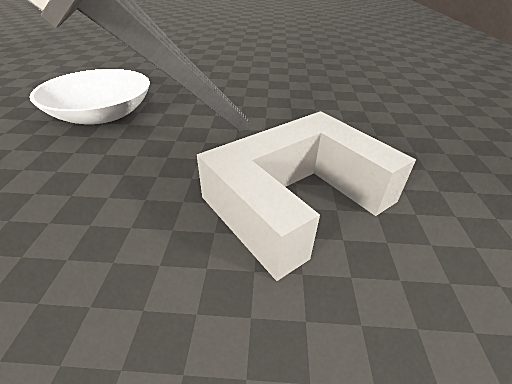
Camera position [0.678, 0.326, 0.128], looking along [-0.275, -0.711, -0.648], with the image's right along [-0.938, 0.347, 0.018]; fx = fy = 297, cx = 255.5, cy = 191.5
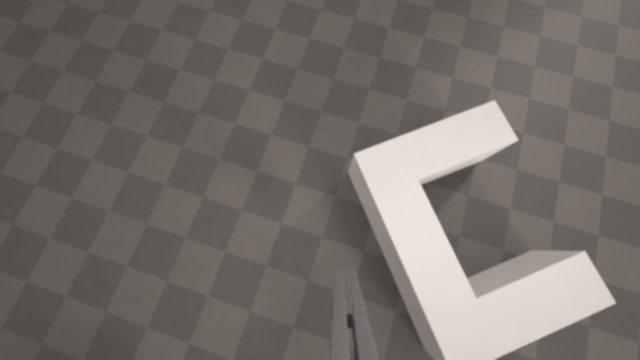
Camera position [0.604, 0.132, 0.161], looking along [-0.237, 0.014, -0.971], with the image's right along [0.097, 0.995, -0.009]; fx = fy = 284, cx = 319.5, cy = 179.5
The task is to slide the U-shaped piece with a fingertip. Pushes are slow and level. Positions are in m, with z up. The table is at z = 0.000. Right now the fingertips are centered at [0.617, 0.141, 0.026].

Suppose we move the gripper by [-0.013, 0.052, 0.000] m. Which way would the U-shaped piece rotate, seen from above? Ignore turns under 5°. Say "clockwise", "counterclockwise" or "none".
none

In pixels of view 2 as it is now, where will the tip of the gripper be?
[451, 234]

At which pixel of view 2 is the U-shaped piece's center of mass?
[446, 231]
